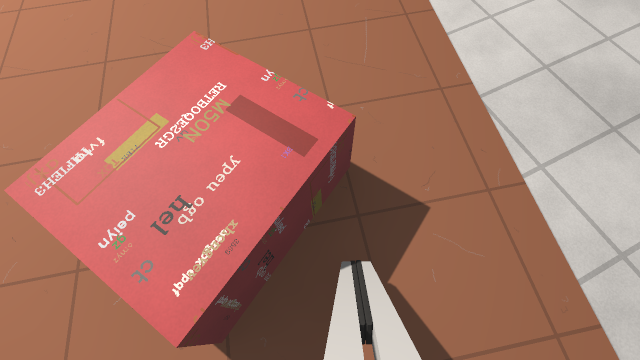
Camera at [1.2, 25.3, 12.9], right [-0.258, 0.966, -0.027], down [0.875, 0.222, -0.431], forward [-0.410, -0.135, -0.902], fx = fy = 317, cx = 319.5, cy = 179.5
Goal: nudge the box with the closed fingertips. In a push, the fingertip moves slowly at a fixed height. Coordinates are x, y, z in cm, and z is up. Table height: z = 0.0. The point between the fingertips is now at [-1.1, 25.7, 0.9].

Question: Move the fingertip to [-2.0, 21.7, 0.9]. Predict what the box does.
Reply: It slides along with almost no turn.
